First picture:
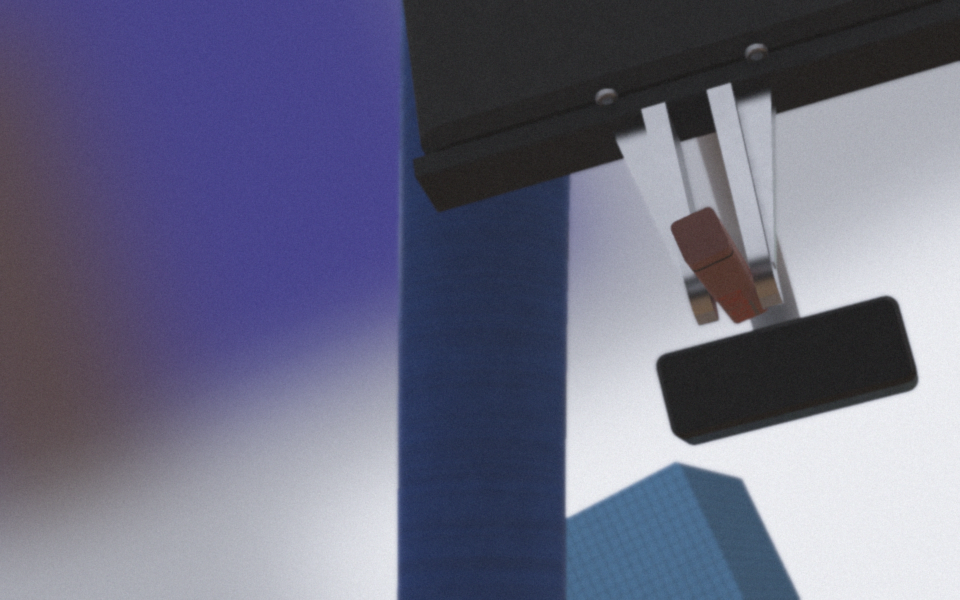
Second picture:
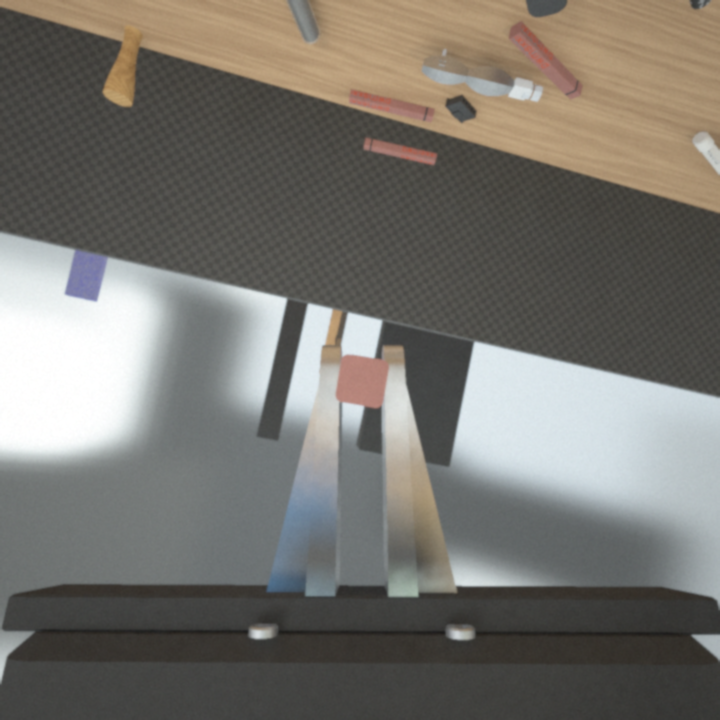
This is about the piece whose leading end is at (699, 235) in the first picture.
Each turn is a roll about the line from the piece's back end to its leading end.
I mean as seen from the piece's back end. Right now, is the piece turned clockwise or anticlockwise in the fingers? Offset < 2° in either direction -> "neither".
Clockwise

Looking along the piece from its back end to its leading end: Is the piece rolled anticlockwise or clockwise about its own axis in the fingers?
Clockwise

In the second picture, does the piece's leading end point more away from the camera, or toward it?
Away
